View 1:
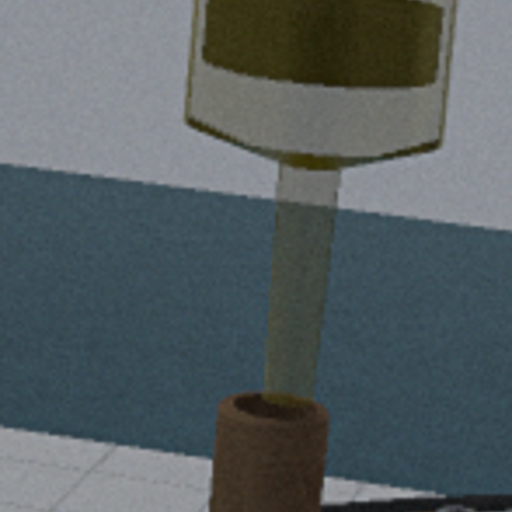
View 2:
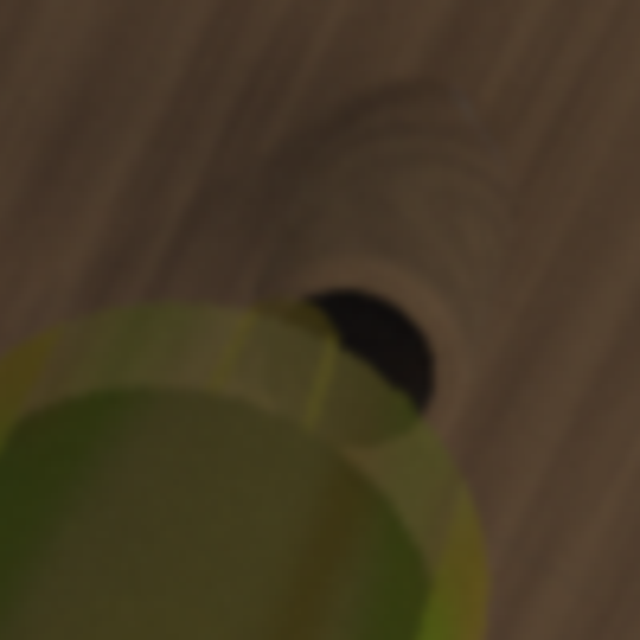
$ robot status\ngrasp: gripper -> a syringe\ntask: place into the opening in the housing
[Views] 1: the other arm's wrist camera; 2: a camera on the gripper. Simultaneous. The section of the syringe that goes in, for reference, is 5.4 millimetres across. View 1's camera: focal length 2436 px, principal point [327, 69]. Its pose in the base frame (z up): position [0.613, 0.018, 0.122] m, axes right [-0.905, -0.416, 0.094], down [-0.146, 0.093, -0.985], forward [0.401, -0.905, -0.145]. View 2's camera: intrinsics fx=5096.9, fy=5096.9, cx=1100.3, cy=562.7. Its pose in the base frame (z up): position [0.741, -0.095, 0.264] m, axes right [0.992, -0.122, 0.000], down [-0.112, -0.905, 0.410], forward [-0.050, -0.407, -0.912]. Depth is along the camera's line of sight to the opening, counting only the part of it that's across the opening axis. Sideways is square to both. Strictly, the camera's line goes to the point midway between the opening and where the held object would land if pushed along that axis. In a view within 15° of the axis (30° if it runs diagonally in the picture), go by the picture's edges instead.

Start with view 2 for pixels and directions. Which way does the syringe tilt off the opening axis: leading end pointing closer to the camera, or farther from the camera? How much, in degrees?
0 deg

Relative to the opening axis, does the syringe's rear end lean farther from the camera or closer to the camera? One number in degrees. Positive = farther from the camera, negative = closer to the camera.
0

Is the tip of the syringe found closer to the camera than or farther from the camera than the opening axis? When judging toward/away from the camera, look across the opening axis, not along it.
Closer

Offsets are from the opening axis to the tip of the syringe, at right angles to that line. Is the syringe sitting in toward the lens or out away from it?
in

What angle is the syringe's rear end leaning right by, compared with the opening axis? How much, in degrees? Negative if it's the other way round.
0
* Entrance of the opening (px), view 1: [274, 406]
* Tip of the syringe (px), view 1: [287, 399]
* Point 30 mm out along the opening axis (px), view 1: [306, 73]
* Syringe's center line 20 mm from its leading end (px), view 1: [309, 175]
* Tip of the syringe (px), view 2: [286, 344]
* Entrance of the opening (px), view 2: [349, 369]
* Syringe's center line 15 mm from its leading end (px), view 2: [231, 483]
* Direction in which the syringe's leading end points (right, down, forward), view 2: [0.00, -0.41, 0.91]
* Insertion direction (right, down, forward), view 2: [0.00, -0.41, 0.91]
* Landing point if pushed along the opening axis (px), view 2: [291, 330]
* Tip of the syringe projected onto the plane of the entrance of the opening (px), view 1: [286, 416]
